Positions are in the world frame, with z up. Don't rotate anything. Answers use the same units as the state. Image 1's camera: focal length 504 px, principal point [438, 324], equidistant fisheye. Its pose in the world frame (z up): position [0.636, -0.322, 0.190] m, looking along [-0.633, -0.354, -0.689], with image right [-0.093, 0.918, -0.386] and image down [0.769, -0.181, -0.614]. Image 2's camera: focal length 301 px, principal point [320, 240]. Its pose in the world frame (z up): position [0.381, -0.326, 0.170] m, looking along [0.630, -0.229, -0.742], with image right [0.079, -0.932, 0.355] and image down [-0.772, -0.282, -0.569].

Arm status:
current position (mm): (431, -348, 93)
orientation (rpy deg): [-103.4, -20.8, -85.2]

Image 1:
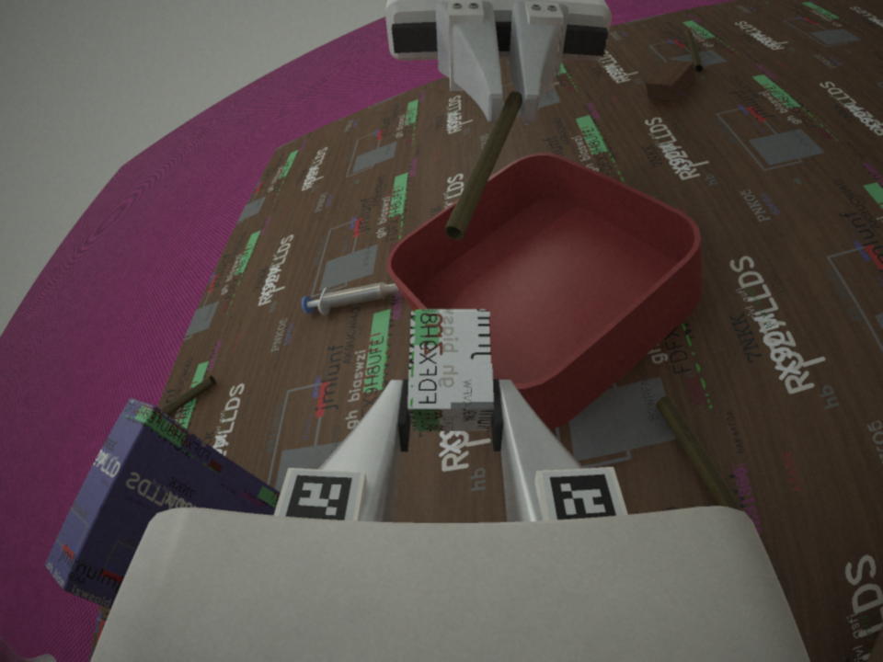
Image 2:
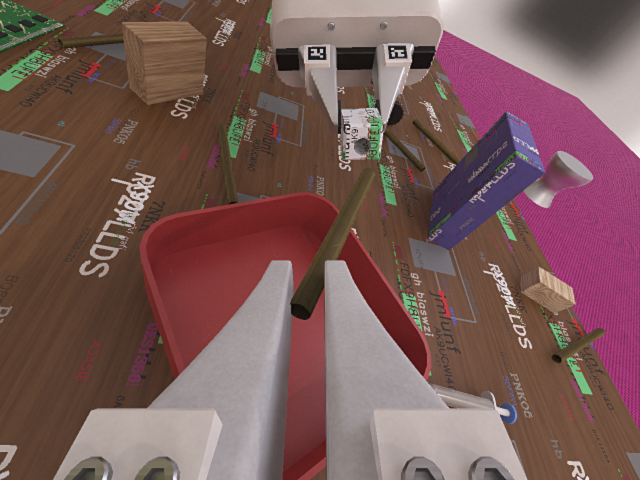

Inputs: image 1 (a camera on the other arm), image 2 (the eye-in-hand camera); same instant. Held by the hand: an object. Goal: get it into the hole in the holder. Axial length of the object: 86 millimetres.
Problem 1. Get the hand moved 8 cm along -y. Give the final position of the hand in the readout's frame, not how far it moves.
(431, -428, 93)
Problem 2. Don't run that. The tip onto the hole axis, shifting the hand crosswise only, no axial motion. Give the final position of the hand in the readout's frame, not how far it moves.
(431, -350, 93)
